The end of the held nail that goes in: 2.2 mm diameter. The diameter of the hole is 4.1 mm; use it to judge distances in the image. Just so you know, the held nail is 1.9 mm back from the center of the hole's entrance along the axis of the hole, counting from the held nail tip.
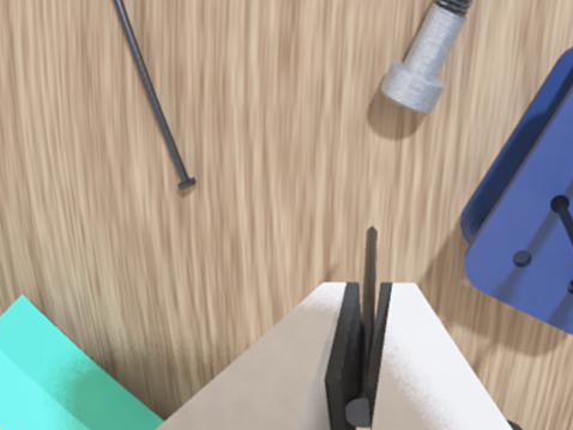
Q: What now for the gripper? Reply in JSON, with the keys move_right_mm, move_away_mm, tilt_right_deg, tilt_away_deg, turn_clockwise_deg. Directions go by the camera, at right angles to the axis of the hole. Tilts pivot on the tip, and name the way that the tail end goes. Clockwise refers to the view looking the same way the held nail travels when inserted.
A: {"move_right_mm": 30.0, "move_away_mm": 10.3, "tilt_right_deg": -4, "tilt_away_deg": 2, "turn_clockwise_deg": 0}
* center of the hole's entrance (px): (522, 258)
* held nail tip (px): (372, 226)
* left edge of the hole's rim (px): (512, 259)
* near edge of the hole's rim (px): (522, 250)
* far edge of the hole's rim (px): (522, 267)
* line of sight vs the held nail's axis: 23°
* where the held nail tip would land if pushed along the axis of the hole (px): (373, 222)
